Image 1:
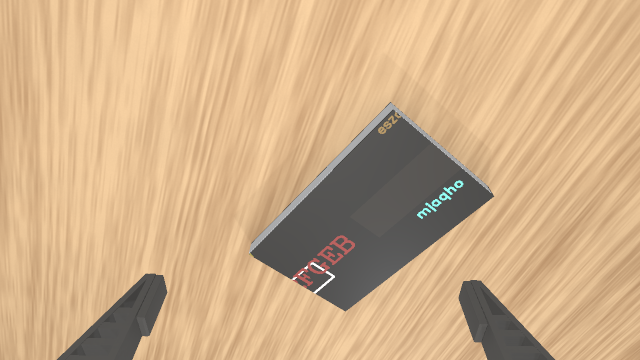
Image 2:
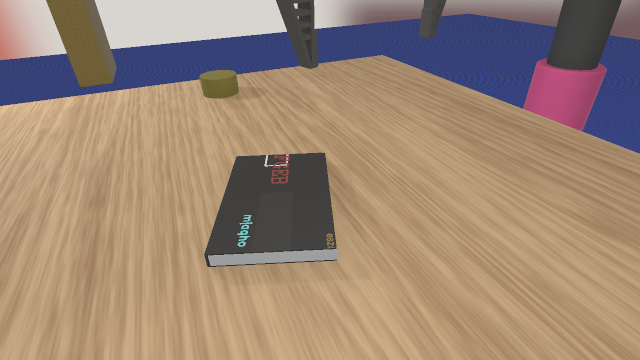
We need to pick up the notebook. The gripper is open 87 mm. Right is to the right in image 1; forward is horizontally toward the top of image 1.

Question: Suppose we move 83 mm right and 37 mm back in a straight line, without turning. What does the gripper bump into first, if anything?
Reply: Nothing
